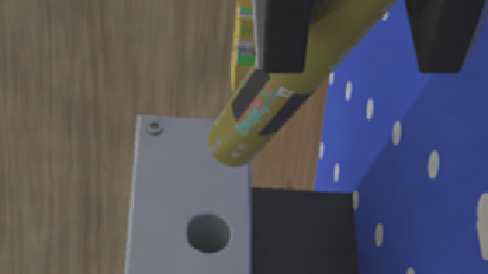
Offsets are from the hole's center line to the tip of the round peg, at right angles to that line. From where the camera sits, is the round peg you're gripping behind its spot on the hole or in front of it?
Behind
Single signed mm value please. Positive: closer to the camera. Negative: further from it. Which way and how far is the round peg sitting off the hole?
-2.1
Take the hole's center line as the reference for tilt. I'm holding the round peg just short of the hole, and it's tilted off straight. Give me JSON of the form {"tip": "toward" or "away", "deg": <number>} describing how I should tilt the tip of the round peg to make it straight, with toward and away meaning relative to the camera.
{"tip": "toward", "deg": 10}
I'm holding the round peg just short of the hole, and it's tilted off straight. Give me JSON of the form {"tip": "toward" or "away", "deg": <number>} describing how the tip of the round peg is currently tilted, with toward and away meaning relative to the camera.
{"tip": "away", "deg": 10}
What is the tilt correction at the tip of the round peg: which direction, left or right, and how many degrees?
Right, 12°
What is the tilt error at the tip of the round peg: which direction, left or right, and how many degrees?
Left, 12°
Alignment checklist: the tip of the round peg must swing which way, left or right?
right
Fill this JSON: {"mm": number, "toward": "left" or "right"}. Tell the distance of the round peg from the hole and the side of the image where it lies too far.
{"mm": 1.7, "toward": "right"}
